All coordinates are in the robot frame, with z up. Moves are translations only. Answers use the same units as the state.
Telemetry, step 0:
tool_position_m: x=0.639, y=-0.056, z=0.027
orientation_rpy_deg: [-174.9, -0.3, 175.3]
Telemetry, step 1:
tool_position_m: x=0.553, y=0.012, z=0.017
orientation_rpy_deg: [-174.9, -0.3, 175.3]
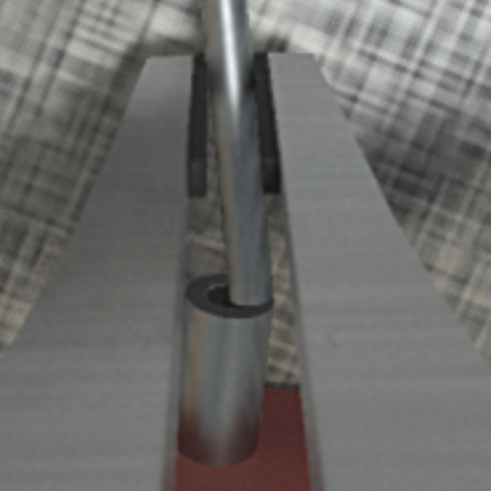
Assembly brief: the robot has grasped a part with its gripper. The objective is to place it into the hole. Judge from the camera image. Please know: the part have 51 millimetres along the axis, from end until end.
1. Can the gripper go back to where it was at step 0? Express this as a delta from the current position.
x=0.086, y=-0.068, z=0.010
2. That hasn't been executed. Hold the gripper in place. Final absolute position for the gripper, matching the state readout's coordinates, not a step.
x=0.553, y=0.012, z=0.017
